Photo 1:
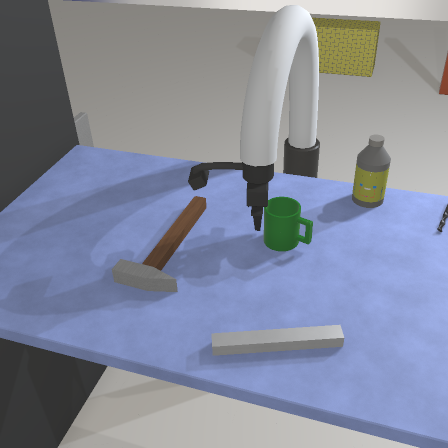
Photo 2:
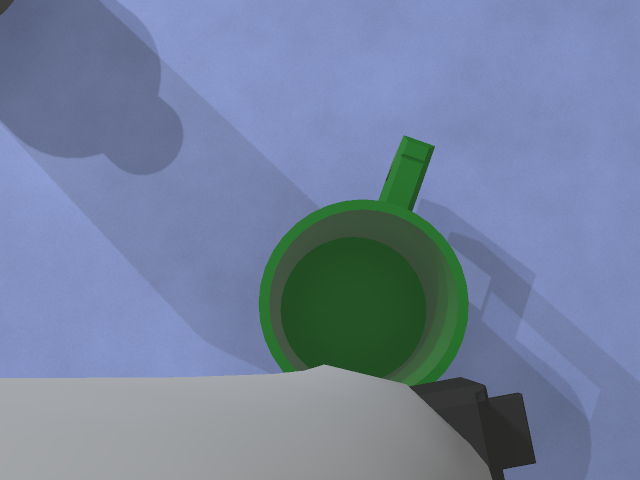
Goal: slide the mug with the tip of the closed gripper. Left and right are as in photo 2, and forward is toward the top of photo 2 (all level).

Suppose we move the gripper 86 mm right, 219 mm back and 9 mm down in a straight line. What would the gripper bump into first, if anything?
The hammer
